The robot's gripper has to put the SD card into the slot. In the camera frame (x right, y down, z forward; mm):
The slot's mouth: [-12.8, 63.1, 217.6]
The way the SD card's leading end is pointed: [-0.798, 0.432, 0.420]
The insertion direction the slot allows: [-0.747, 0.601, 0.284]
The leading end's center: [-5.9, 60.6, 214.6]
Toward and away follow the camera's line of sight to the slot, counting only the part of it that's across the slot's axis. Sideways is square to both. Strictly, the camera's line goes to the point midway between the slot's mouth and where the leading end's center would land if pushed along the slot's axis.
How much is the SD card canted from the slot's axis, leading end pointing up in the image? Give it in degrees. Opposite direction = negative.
11
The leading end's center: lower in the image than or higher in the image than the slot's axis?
Lower
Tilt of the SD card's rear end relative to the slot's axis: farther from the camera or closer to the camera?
Closer
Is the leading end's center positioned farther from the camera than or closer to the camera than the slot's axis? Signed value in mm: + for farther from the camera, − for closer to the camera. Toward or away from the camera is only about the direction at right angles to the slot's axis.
-0.4
